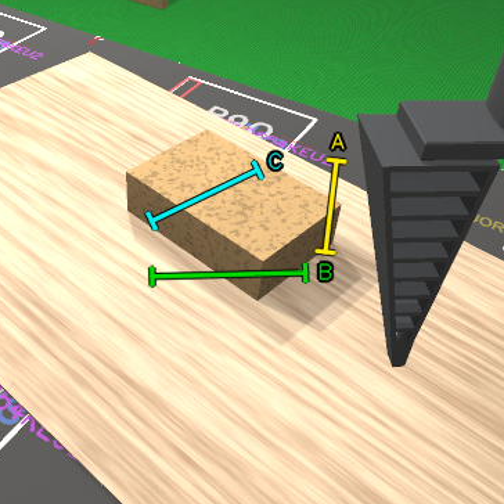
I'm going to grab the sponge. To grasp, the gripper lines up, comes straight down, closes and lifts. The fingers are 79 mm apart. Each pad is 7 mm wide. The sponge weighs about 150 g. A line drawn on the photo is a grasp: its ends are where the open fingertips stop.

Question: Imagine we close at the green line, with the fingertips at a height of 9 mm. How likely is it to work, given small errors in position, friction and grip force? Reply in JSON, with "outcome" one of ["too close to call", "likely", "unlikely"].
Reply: {"outcome": "unlikely"}
